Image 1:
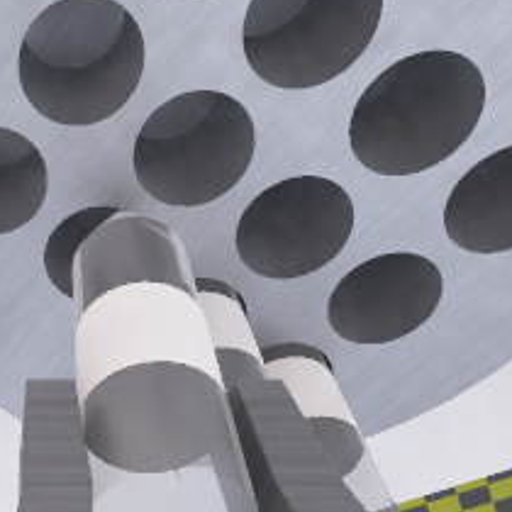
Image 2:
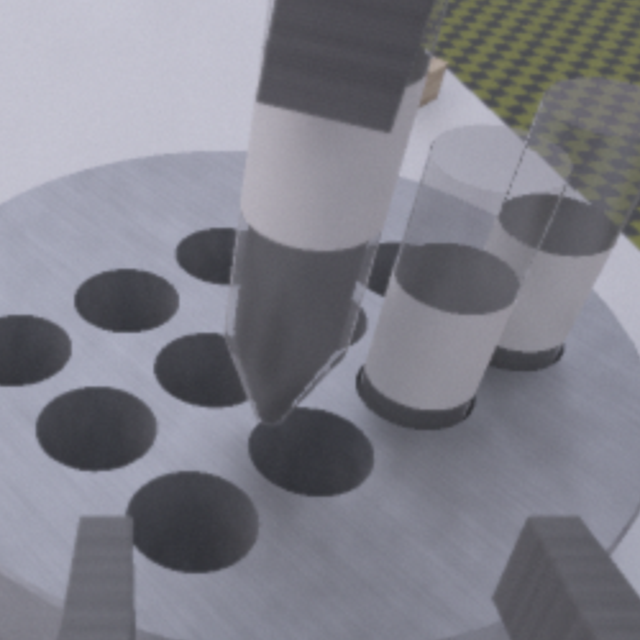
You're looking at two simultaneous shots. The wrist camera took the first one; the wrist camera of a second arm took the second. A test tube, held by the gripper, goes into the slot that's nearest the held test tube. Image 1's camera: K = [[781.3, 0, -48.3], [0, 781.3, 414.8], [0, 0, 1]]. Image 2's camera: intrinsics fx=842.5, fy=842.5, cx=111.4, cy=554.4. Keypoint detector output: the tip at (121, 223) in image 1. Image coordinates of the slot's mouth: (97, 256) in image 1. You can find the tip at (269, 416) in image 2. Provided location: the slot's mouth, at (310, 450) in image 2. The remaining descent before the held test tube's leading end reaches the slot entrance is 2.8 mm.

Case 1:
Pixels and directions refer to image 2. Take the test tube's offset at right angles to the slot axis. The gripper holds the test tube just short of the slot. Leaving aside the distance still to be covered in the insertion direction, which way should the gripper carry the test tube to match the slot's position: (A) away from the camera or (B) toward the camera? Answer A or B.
B

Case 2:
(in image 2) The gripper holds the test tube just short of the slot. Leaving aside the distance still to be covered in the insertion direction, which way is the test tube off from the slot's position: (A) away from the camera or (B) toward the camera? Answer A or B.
A

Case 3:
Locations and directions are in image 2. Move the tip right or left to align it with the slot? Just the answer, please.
Right

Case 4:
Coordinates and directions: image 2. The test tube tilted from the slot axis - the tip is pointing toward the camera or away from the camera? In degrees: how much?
Away, 1°
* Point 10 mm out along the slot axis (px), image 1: (100, 275)
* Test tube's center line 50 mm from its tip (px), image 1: (140, 338)
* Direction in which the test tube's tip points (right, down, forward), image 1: [0.09, -0.64, 0.76]
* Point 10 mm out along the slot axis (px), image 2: (319, 416)
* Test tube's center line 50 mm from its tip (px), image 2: (312, 207)
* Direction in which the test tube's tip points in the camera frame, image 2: [0.00, 0.60, 0.80]
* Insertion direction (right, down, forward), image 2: [0.00, 0.61, 0.79]
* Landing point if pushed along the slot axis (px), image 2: (267, 425)
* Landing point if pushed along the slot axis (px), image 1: (120, 218)
